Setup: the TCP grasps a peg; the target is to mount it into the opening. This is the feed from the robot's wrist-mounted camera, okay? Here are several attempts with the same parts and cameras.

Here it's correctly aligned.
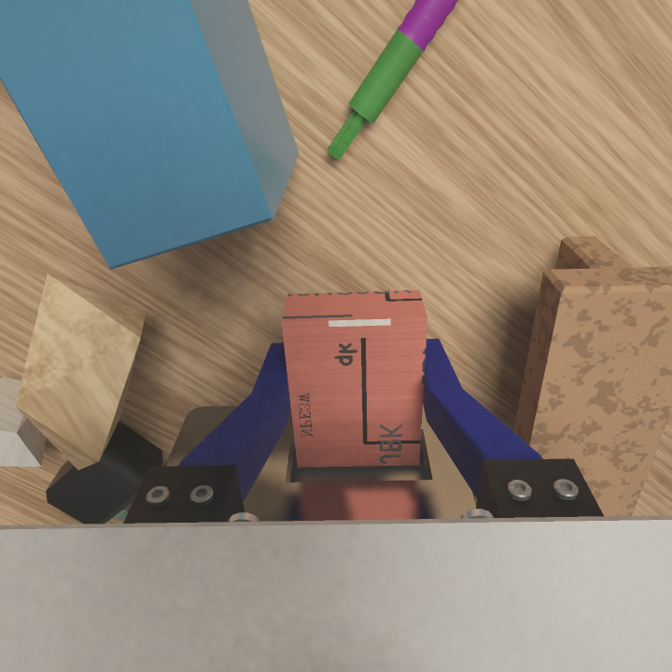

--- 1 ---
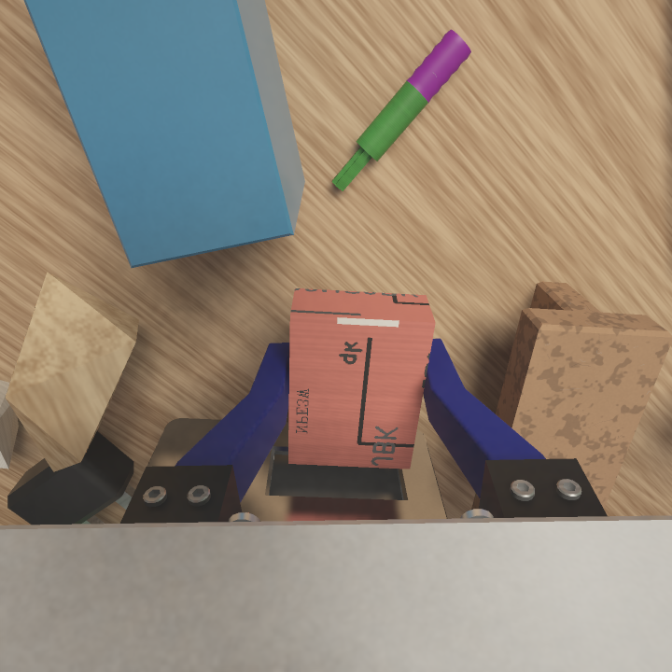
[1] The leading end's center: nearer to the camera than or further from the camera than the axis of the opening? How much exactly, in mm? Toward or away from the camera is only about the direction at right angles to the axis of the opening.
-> 1.2 mm nearer
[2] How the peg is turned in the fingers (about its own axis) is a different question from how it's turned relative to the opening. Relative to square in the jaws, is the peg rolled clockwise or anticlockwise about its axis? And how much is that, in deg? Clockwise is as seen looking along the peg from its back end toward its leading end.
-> 1 deg anticlockwise

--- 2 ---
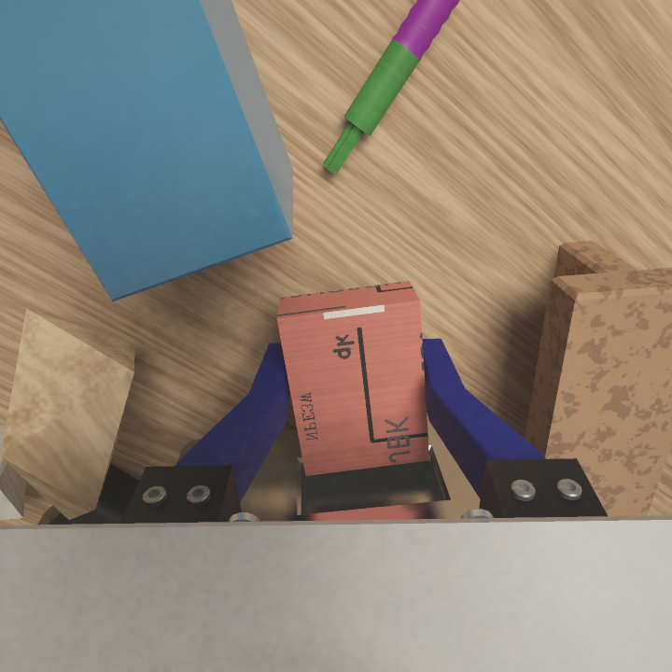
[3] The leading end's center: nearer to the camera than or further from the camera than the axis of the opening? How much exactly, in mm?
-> 5.5 mm further
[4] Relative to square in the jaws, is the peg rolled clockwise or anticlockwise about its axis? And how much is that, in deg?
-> 4 deg anticlockwise

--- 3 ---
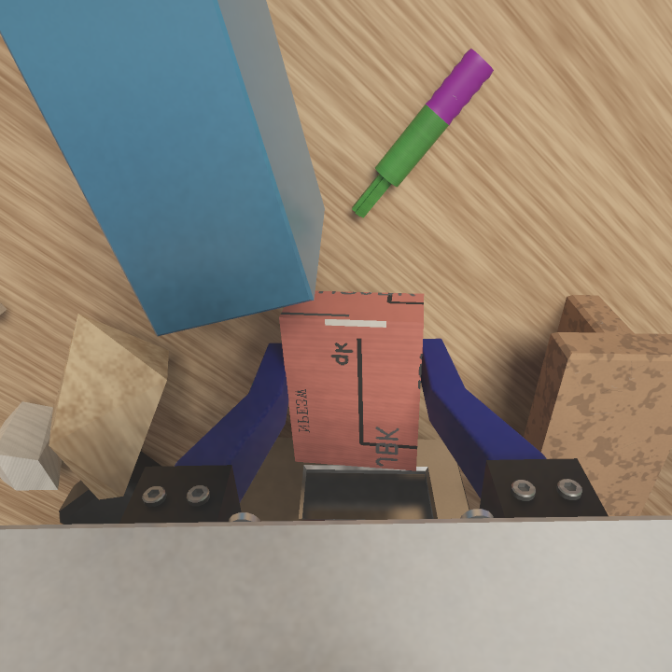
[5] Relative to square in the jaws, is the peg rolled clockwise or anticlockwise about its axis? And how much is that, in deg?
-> 8 deg clockwise

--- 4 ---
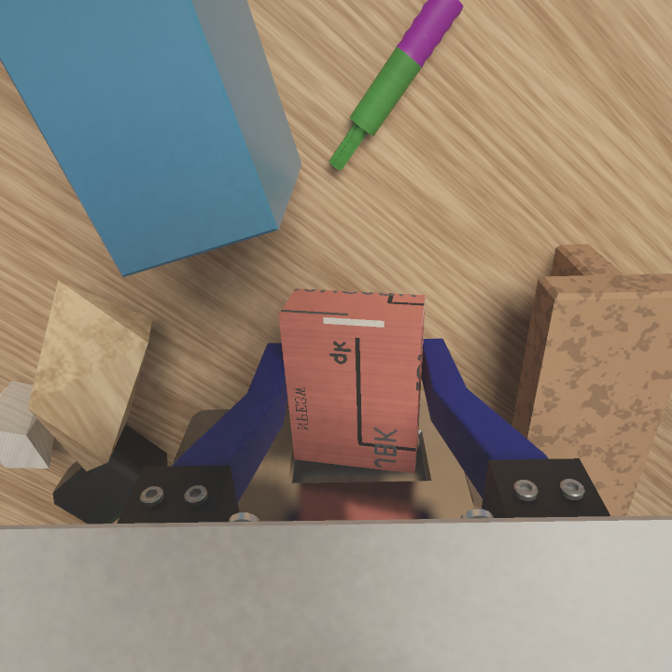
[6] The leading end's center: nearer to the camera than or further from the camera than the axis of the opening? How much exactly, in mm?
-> 3.1 mm nearer
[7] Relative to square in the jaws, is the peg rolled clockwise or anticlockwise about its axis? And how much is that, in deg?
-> 11 deg clockwise

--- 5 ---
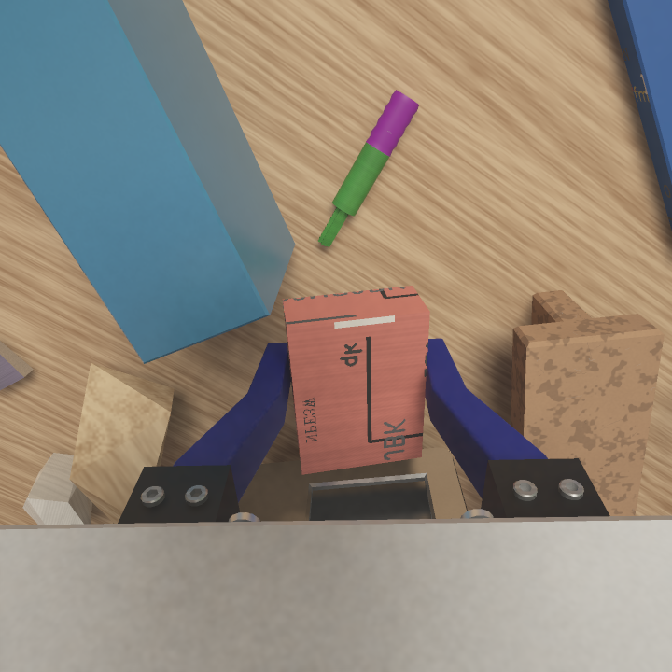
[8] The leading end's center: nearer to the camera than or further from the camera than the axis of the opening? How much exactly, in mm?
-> 6.7 mm nearer
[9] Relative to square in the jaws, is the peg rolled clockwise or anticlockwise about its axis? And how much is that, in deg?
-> 10 deg anticlockwise
